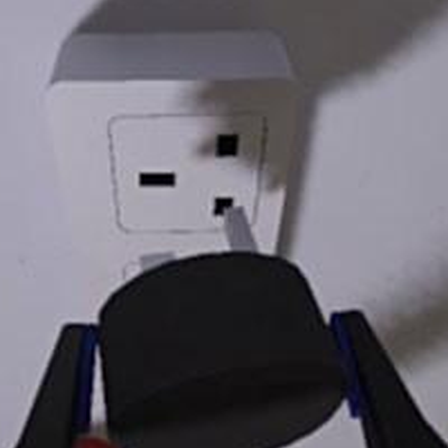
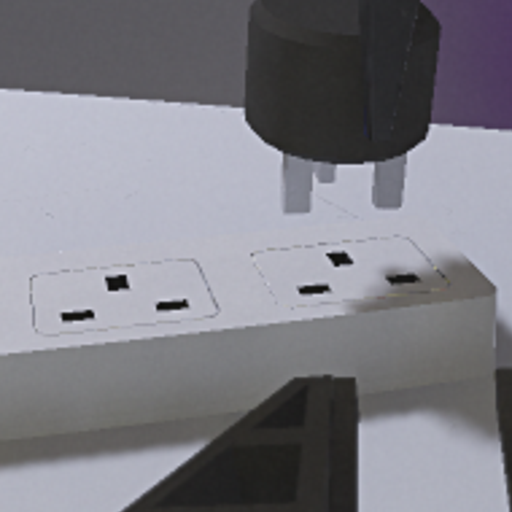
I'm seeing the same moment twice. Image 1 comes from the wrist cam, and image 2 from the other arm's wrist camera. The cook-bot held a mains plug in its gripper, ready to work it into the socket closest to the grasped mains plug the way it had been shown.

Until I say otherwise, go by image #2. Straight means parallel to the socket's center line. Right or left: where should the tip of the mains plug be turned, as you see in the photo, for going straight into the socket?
right
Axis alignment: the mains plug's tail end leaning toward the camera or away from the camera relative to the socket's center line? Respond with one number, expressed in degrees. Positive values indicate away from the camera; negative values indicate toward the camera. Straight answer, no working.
-7
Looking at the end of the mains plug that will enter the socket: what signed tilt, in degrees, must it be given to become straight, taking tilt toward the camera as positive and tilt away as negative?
7°
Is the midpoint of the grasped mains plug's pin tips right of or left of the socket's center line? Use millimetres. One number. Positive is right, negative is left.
-4
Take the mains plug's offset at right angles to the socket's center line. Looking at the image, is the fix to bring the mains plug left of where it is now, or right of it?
The fix is to bring it right.
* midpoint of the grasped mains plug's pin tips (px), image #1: x=189, y=253
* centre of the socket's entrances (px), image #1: x=187, y=179
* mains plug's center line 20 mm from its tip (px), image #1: x=206, y=322
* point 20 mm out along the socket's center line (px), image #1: x=190, y=240
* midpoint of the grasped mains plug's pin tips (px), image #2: x=330, y=190
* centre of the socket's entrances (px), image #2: x=348, y=269
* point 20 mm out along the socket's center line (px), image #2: x=347, y=192
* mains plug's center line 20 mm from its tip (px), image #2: x=336, y=112
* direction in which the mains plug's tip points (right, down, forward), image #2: [-0.11, 0.89, 0.43]
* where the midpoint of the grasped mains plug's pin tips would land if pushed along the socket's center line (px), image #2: x=331, y=271
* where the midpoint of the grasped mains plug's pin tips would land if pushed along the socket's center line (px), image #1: x=186, y=190
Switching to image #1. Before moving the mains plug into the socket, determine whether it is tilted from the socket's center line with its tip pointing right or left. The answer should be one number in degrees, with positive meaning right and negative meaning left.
-8
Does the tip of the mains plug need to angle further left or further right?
Further right
